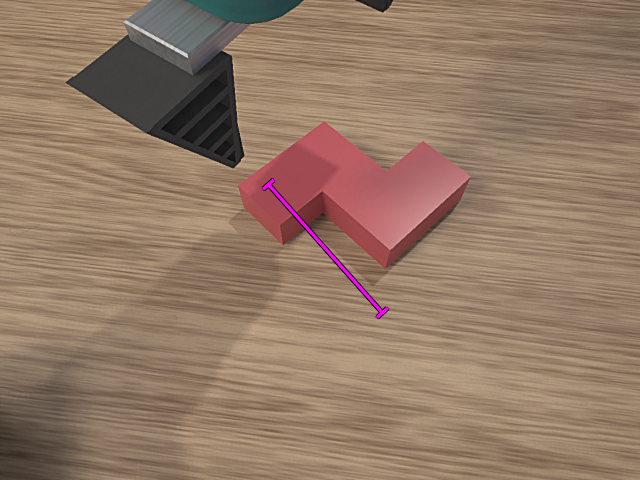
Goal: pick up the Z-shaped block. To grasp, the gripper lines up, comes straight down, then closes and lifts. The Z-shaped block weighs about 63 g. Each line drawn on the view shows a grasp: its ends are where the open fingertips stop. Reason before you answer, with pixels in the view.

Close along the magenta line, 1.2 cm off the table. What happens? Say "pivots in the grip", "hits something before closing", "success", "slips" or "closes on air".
Open fingertips: (268, 184) and (382, 312)
Way in: a finger hits the Z-shaped block at (252, 181).
Answer: hits something before closing
